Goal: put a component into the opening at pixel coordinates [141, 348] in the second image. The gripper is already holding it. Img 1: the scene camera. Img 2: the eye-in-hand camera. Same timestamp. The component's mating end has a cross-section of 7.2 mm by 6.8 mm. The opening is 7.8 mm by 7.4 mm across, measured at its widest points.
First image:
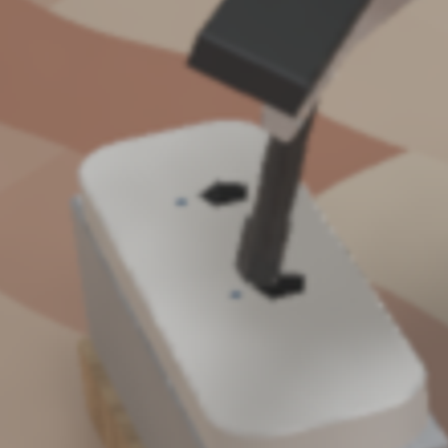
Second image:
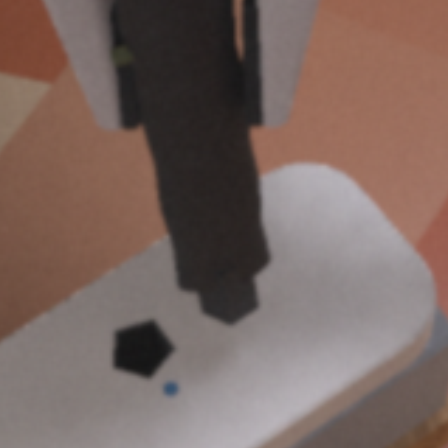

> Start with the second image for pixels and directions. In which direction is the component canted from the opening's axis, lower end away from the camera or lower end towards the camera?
Towards
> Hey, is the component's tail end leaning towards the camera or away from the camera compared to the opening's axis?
Away
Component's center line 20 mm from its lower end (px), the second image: [209, 188]
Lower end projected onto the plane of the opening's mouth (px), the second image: [236, 337]
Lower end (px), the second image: [230, 304]
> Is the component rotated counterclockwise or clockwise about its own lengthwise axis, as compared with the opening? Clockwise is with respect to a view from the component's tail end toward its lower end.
Clockwise
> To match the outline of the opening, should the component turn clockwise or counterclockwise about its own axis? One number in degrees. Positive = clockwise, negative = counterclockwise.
-13.5
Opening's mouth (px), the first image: [280, 285]
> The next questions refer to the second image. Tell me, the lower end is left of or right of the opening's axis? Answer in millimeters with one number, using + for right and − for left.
+12.5
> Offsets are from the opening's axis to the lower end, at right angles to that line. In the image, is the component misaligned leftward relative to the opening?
No
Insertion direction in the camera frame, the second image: [0.02, 0.35, 0.94]
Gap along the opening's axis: 9.9 mm
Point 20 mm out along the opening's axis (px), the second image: [117, 280]
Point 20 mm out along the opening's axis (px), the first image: [269, 175]
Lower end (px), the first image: [257, 275]
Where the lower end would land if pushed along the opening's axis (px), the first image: [263, 329]
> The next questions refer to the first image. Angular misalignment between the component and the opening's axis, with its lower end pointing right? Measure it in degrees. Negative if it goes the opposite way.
-15.7
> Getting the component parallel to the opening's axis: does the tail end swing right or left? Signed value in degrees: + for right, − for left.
-15.7
